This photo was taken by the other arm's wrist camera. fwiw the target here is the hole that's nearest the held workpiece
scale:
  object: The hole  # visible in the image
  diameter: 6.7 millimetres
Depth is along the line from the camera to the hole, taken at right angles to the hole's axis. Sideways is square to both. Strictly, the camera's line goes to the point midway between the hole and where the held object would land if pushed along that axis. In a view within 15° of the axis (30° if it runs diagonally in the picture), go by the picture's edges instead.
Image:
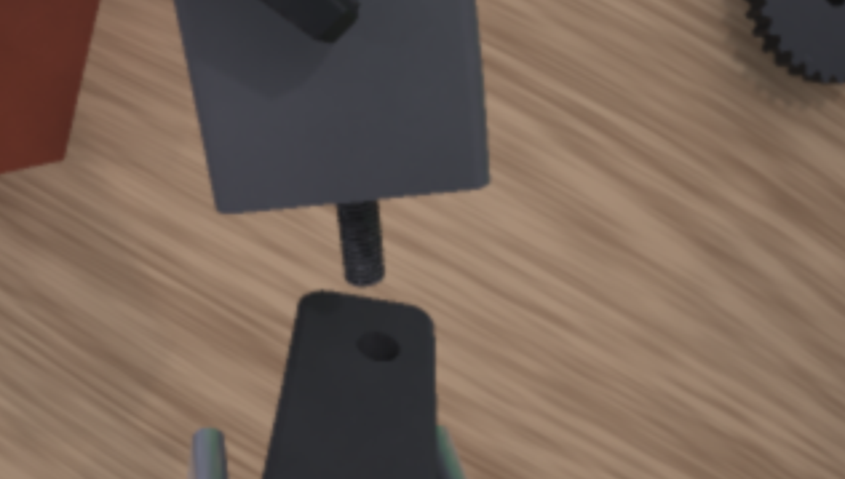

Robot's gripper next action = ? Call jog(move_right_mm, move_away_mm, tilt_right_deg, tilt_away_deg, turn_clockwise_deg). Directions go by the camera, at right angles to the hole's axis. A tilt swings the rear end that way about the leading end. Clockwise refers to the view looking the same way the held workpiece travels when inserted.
jog(4.3, -0.7, 16, -2, 0)
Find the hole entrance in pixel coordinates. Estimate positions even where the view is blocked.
(378, 346)
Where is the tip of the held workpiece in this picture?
(365, 277)
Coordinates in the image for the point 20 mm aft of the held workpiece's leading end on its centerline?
(350, 144)
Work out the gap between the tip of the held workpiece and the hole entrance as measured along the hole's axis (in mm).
11.0
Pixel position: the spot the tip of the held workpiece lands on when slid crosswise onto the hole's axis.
(394, 286)
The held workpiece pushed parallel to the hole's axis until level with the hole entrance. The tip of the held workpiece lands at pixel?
(351, 336)
